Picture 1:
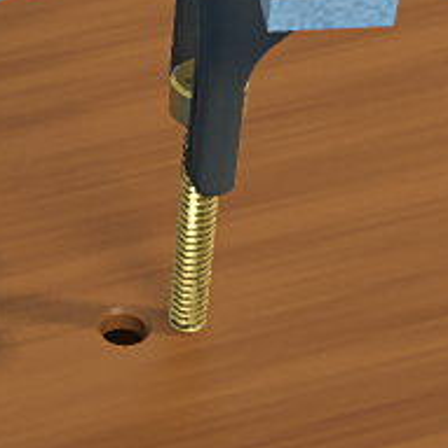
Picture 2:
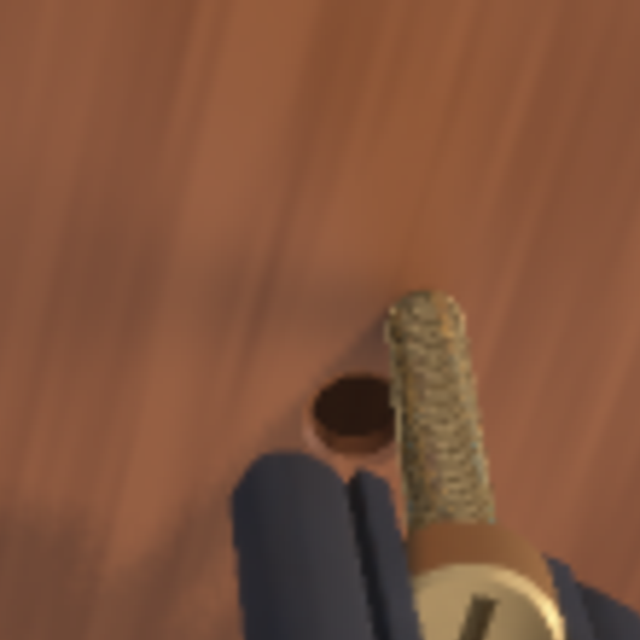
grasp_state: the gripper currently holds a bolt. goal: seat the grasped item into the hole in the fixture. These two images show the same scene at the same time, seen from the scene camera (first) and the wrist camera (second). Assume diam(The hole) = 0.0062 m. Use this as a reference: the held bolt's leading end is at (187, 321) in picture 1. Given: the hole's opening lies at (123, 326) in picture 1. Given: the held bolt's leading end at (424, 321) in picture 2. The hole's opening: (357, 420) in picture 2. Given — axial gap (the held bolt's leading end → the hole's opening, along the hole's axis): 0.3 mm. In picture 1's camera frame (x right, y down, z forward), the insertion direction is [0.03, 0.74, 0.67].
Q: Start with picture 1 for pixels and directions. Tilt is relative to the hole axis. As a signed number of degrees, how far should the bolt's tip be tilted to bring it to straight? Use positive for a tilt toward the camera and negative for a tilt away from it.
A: -3°
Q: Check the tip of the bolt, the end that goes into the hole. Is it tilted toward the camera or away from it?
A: Toward the camera
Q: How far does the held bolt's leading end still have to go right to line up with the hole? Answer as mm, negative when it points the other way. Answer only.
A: -8
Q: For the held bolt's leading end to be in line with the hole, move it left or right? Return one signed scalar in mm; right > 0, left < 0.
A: -8
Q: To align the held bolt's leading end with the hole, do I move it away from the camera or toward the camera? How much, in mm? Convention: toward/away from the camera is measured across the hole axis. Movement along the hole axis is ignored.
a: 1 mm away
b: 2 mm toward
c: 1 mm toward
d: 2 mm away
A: b
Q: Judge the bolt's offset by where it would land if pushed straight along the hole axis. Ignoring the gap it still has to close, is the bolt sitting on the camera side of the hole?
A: No
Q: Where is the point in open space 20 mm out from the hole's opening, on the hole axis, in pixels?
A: (131, 212)
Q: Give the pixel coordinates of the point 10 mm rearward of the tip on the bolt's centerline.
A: (192, 263)
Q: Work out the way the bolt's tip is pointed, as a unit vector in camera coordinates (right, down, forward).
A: [0.02, 0.77, 0.64]
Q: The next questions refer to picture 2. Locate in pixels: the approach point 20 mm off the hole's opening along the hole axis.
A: (380, 583)
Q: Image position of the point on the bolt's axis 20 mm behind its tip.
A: (443, 466)
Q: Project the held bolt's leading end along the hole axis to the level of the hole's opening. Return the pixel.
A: (424, 320)
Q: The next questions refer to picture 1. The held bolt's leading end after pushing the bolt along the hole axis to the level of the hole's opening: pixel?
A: (186, 323)
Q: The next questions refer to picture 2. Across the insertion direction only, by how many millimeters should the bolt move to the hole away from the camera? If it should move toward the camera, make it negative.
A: +6 mm
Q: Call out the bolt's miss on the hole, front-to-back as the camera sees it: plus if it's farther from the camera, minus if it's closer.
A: -6 mm
